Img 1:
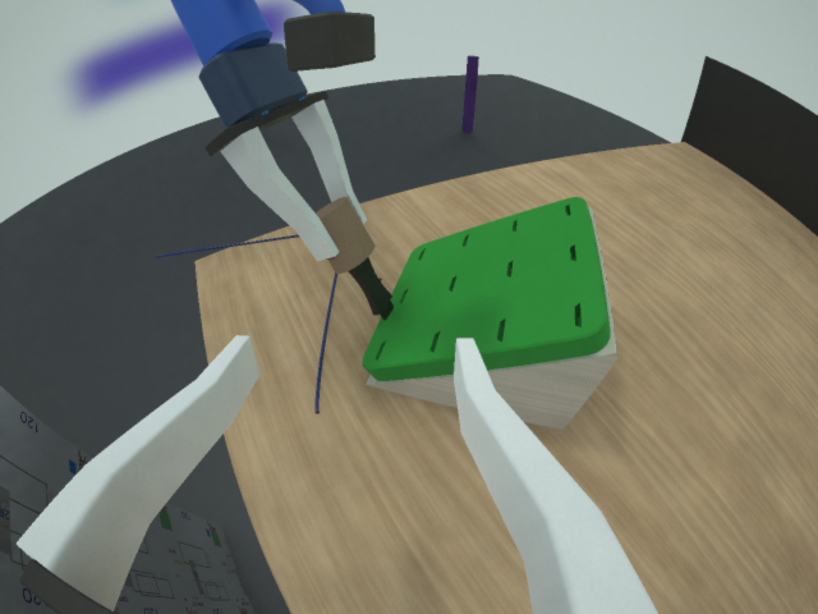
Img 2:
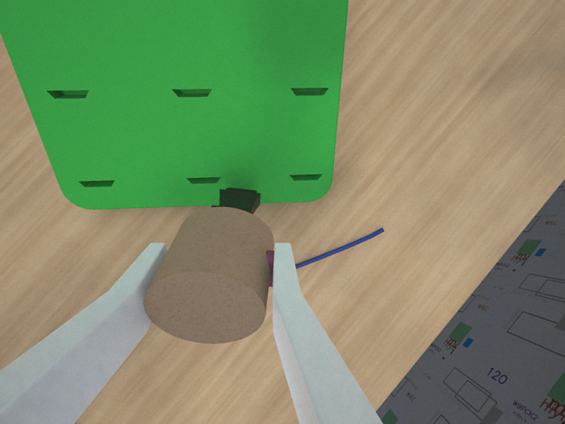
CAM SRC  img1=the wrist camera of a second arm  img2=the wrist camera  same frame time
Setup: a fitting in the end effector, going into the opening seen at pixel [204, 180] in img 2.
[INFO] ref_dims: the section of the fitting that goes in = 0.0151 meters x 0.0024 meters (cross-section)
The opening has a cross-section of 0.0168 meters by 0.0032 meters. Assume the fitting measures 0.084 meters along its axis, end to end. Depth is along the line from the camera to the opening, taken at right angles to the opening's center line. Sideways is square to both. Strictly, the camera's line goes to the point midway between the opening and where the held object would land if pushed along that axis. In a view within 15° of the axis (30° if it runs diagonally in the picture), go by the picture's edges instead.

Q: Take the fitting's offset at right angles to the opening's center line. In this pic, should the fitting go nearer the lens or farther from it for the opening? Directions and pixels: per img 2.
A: Nearer
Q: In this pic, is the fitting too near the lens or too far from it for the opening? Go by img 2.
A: Too far
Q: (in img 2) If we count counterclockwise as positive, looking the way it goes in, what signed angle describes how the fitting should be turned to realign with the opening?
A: 6.4°
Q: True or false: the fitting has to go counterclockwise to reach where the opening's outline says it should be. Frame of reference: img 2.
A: True.
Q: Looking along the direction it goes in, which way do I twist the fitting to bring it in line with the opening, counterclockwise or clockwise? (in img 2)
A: Twist it 6.4° counterclockwise.
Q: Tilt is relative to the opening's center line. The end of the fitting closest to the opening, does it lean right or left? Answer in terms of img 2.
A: It leans right.
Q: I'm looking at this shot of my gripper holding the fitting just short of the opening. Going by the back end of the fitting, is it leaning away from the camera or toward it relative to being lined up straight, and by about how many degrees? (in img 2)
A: Toward the camera, 3.9°
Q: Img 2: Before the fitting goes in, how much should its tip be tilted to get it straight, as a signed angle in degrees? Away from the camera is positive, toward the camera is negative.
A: -3.9°
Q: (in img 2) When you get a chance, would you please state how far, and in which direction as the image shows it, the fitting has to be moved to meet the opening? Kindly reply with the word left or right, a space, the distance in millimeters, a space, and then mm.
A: left 18.8 mm
